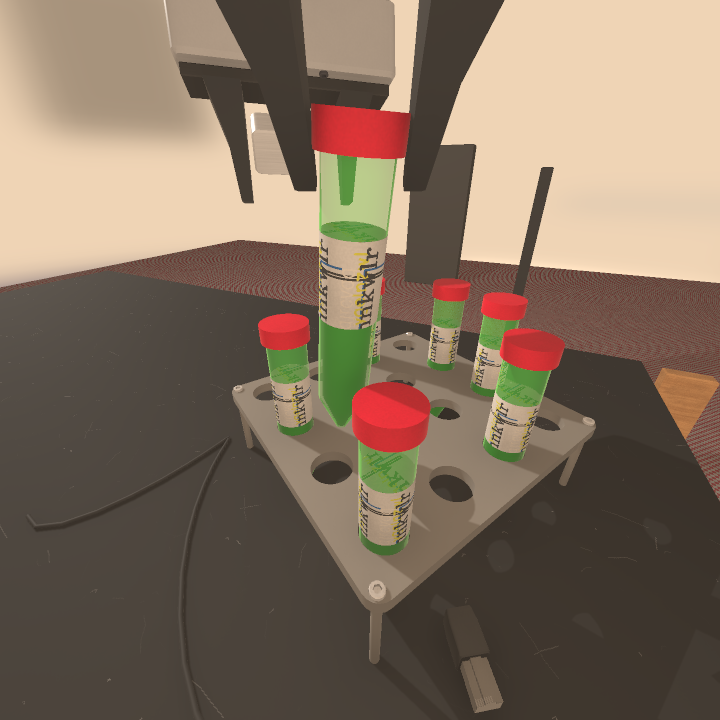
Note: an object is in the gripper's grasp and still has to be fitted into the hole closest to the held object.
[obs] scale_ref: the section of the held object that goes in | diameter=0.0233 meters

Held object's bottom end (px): [341, 423]
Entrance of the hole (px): [331, 467]
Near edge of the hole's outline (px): [332, 484]
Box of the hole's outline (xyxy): [310, 451, 353, 484]
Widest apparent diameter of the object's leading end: 11 px
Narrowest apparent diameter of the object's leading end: 8 px
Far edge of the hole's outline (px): [331, 451]
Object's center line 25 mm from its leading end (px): [343, 387]
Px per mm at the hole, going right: 1.8
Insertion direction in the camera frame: [0.00, 0.88, 0.48]
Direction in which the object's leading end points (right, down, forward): [-0.08, 0.79, 0.60]
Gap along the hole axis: 31.6 mm
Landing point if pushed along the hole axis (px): [342, 467]

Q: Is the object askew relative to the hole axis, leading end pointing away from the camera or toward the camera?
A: Away

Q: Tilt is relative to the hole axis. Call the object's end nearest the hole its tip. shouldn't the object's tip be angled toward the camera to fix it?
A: yes

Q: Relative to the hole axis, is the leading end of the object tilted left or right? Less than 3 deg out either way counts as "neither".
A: Left

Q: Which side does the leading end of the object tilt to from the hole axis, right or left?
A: Left
